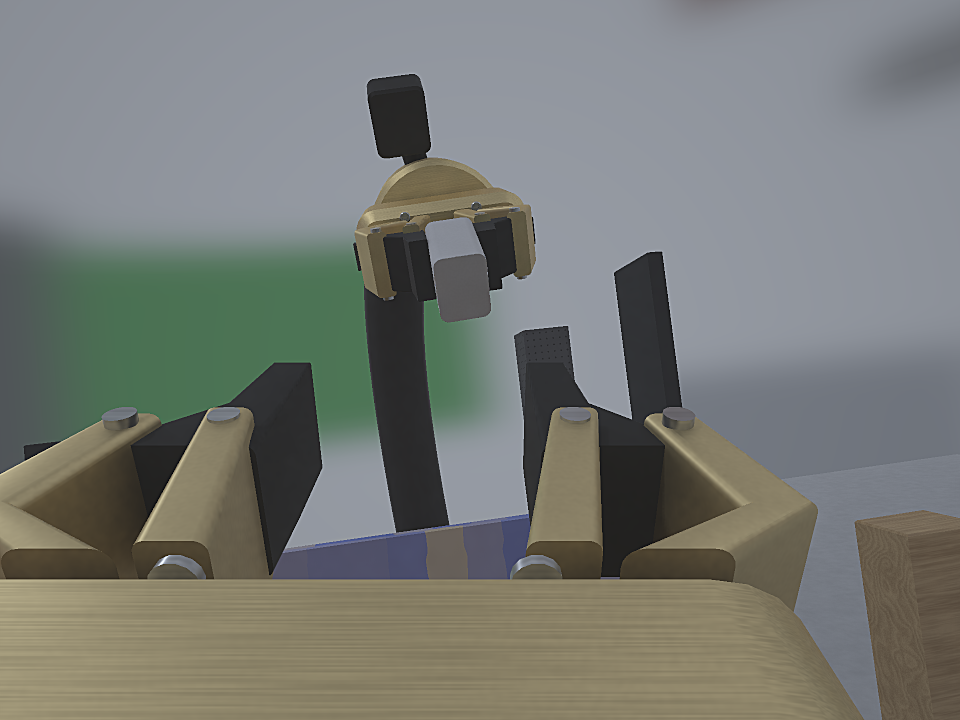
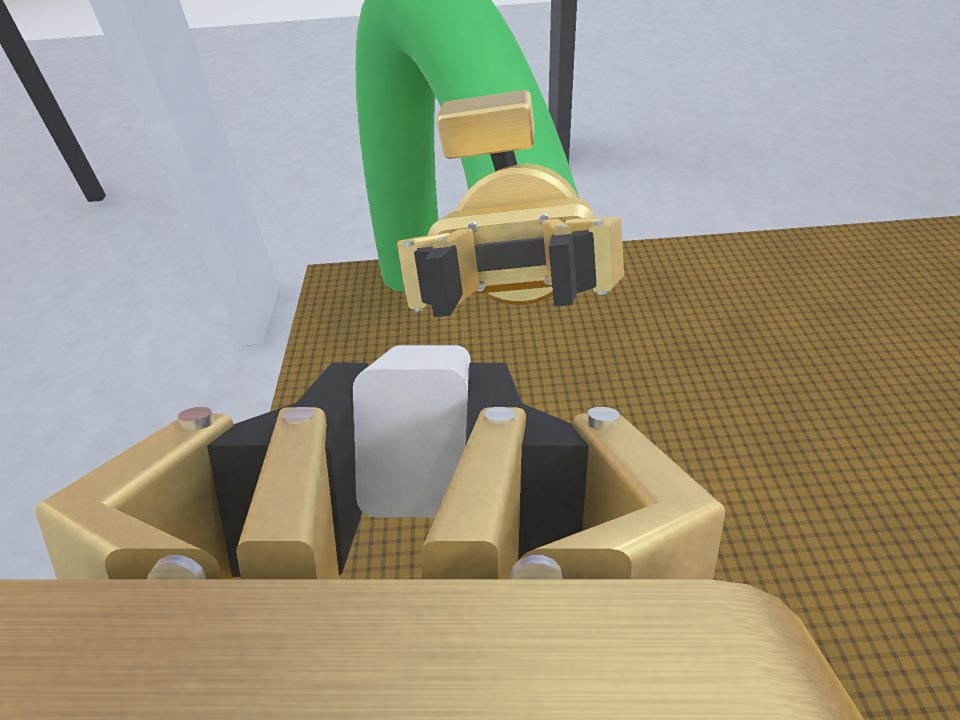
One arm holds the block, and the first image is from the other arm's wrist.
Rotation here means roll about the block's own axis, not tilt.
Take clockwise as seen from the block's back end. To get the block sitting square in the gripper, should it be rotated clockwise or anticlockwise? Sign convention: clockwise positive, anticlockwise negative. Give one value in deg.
0
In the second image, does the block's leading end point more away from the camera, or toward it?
Away
